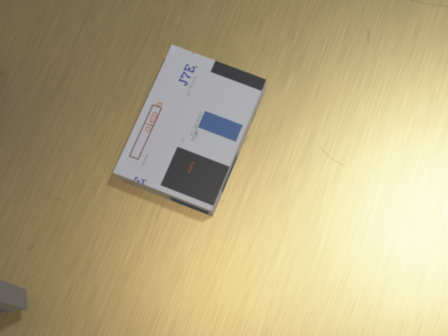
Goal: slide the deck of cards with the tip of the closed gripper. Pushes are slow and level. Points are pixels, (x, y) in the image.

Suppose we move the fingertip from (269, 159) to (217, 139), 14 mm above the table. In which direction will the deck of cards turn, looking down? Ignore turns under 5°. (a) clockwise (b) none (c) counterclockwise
b
